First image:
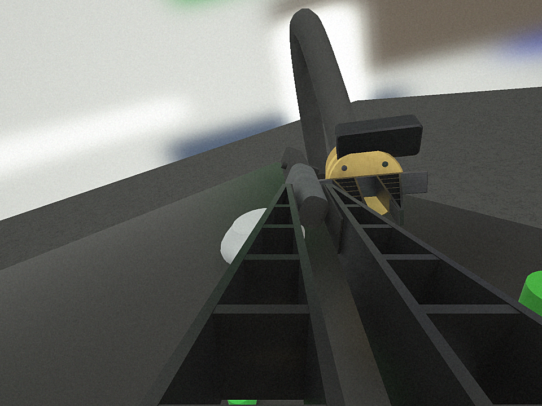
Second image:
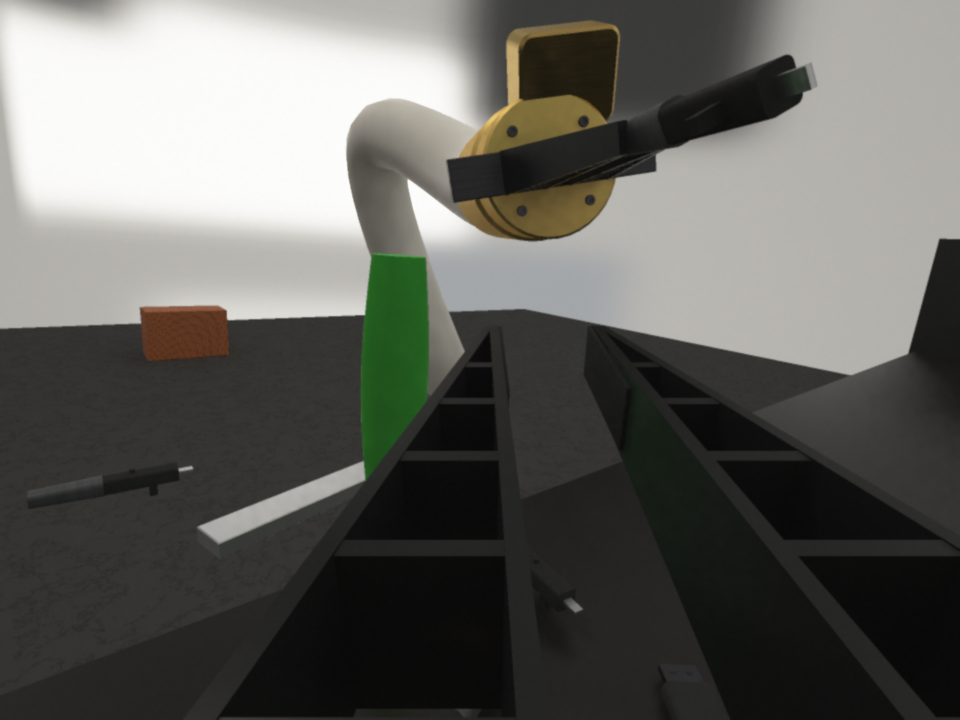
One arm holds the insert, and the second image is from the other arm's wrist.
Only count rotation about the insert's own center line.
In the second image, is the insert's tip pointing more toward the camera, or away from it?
toward
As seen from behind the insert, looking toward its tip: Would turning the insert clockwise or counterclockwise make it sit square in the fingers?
counterclockwise
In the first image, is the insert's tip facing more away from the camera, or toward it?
away
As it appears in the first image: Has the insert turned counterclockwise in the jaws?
no
